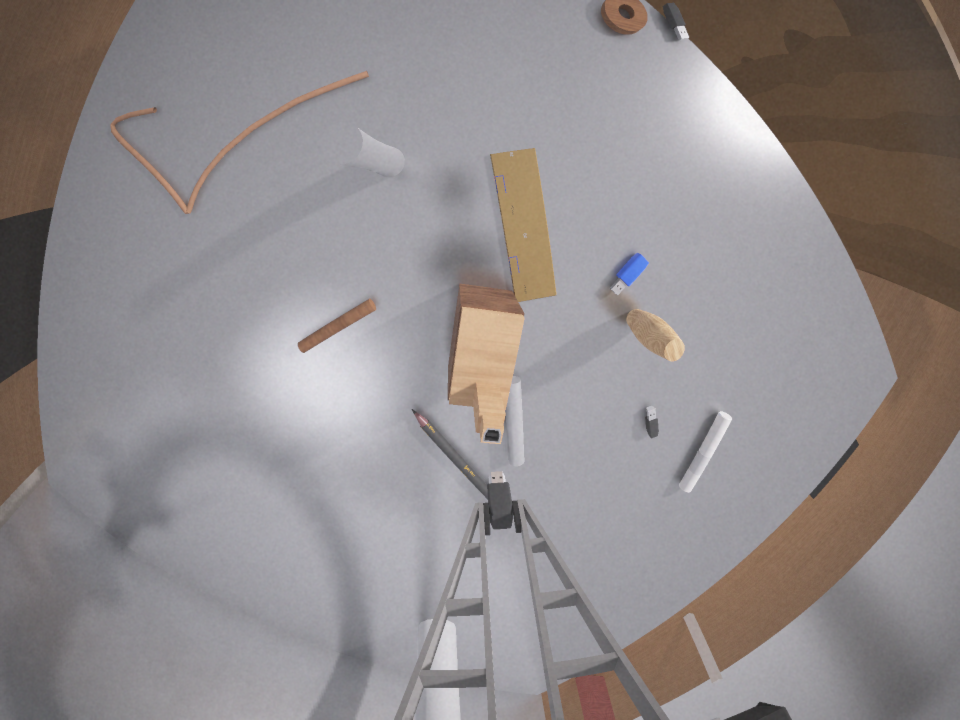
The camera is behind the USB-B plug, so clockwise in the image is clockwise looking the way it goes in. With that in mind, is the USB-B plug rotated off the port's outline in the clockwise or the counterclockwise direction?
It's rotated off in the counterclockwise direction.
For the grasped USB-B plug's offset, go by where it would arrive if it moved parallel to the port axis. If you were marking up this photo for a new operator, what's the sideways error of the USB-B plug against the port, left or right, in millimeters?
Left, 1.0 mm
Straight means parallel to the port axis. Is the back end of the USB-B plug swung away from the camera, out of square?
No
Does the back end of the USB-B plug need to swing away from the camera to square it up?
Yes
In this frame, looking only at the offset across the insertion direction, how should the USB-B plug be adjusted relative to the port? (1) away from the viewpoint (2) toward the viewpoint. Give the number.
1
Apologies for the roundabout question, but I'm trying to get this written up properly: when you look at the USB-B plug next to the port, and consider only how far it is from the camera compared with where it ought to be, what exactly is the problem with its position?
It's too close to the camera
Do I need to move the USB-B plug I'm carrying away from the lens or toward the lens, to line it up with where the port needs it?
I need to move it away from the lens.
